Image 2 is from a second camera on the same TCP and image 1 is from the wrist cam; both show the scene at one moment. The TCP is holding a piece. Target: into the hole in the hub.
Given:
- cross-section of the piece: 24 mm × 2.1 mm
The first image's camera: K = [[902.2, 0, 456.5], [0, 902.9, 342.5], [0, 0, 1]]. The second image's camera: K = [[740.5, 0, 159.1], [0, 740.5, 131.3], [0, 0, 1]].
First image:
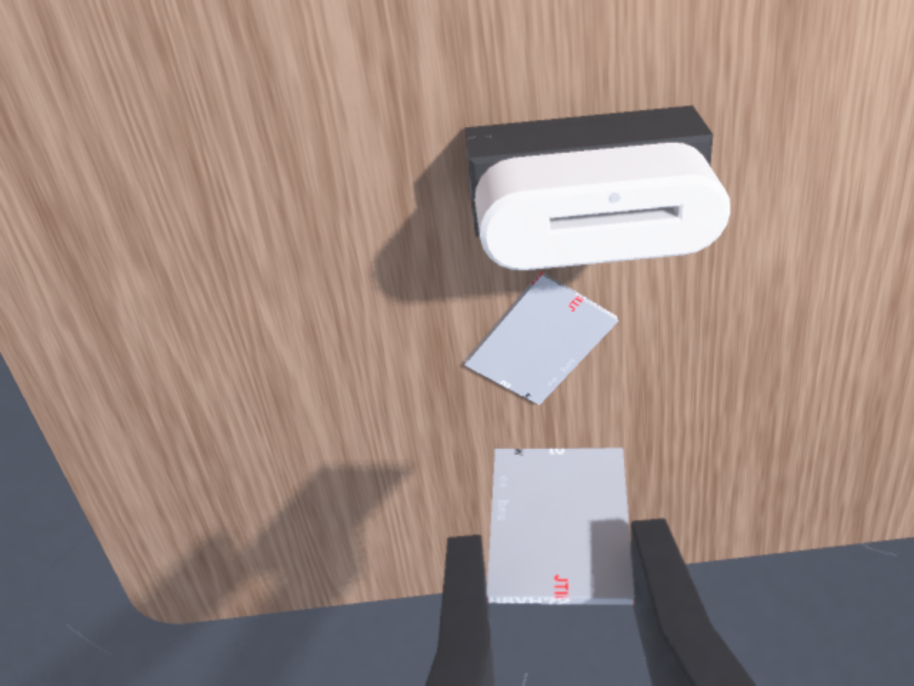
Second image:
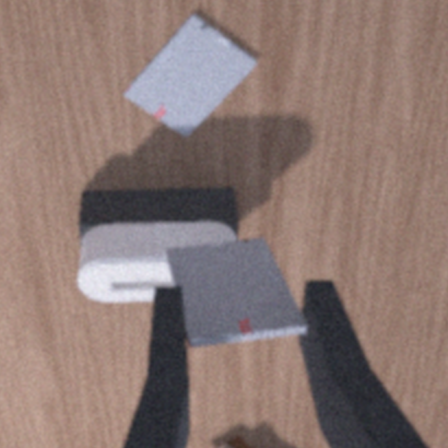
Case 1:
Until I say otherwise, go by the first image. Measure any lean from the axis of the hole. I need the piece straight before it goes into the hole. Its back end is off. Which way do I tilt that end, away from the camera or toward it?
Toward the camera.

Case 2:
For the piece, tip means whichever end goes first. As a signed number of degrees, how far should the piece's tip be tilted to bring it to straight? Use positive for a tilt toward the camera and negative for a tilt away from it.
-5°

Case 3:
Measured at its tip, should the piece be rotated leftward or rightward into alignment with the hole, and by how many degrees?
Leftward, 9°

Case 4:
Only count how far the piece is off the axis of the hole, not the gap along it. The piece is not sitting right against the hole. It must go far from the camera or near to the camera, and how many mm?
Near to the camera, by 31.3 mm.

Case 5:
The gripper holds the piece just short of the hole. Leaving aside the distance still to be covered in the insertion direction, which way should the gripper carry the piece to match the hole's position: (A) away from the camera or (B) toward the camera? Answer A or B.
B
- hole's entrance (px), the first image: (614, 219)
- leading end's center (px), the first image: (558, 451)
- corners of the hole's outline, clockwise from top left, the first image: (549, 219), (680, 206), (679, 219), (550, 231)
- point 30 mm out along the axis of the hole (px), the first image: (649, 306)
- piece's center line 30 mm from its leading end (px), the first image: (560, 590)
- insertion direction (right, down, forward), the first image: [-0.05, -0.58, 0.81]
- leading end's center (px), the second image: (214, 246)
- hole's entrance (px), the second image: (154, 285)
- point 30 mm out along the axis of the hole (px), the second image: (156, 369)
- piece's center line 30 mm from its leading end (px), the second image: (246, 330)
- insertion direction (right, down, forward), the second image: [-0.02, -0.54, 0.84]
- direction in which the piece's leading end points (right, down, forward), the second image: [-0.15, -0.43, 0.89]
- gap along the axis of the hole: 2.39 cm
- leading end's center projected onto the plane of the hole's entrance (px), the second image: (207, 186)
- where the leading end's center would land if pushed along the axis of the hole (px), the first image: (542, 374)

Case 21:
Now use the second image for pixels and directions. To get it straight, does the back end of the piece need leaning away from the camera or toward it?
Away from the camera

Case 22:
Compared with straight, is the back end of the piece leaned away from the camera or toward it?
Toward the camera
